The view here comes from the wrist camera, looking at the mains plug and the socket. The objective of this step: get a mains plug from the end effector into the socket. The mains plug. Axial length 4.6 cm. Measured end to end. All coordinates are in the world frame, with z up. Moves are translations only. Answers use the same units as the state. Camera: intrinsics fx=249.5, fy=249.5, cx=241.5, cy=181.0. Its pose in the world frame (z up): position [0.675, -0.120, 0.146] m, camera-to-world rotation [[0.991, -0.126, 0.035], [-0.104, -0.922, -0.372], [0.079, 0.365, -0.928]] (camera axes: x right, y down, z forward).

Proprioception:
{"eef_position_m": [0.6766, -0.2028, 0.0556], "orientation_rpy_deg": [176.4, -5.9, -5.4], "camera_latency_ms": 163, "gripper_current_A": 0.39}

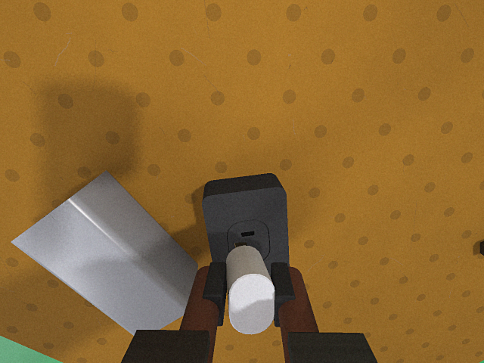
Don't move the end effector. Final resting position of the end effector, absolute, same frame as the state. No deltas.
[0.6766, -0.2028, 0.0556]
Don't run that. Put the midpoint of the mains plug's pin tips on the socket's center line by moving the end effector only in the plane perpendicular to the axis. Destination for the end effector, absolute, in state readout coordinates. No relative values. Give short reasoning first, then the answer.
Now at [0.6766, -0.2028, 0.0556]
Move by [0.0056, 0.0011, 0.0000]
x: 0.6766 + 0.0056 = 0.6822
y: -0.2028 + 0.0011 = -0.2017
z: 0.0556 + 0.0000 = 0.0556
Final answer: [0.6822, -0.2017, 0.0556]
